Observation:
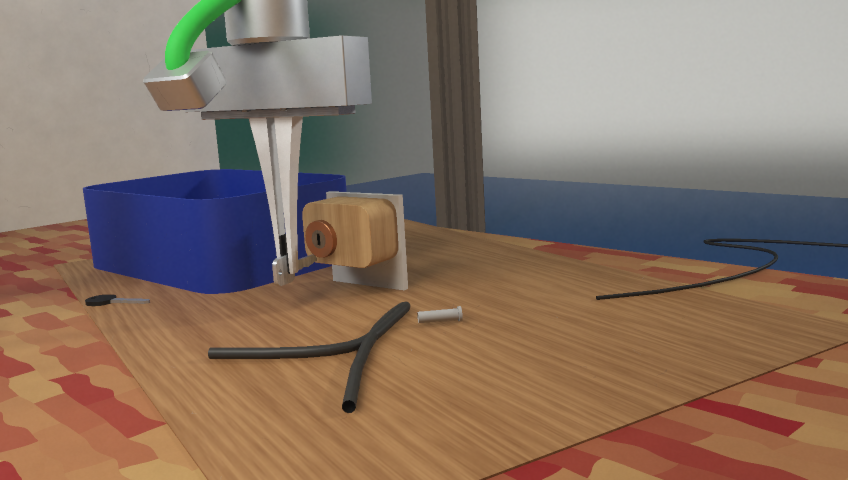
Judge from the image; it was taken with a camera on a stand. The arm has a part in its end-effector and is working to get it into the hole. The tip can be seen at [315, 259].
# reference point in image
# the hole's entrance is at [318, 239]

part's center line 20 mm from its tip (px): [299, 264]
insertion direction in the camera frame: [0.58, -0.19, 0.79]
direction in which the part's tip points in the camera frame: [0.48, -0.19, 0.85]
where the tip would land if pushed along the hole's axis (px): [320, 257]
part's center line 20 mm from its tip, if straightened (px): [297, 264]

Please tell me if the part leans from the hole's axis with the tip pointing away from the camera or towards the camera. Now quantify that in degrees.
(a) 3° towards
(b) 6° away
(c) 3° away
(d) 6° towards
b

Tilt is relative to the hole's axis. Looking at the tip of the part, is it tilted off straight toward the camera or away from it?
Away

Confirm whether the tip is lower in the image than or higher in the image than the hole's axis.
lower

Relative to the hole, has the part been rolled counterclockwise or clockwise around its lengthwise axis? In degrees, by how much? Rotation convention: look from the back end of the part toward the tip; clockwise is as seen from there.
Hard to tell from this view: somewhere between 5° clockwise and 25° counterclockwise. I'd look again from closer, or from another side.

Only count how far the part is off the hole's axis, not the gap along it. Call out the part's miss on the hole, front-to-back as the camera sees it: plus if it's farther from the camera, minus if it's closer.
+4 mm

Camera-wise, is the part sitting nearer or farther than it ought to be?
farther
